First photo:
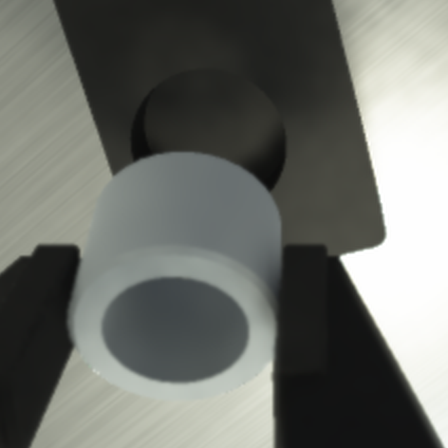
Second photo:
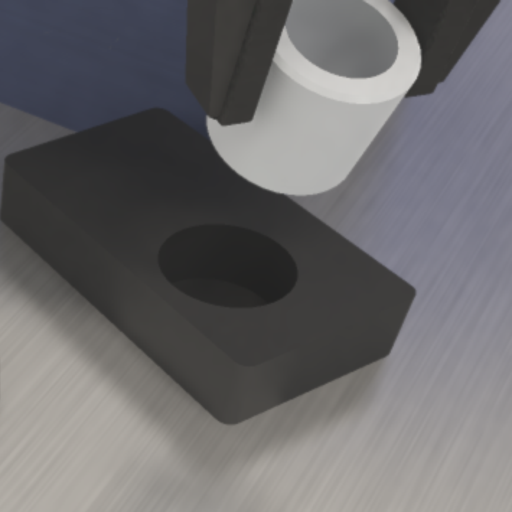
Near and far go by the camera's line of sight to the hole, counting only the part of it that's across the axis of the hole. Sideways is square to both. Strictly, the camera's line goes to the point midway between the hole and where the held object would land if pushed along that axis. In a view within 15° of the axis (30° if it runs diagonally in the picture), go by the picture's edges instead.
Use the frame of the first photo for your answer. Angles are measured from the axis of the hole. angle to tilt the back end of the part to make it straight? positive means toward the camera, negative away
+15°
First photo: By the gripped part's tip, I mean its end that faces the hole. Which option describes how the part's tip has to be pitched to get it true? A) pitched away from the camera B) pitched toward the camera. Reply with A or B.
A
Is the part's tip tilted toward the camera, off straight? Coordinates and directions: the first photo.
Yes.
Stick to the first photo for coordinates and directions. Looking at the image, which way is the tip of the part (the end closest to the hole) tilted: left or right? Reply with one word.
left
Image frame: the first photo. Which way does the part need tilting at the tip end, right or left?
Right
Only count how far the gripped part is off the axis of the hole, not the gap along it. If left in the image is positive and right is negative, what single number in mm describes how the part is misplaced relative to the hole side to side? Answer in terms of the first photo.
-2.7 mm
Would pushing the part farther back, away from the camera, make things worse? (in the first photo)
Yes
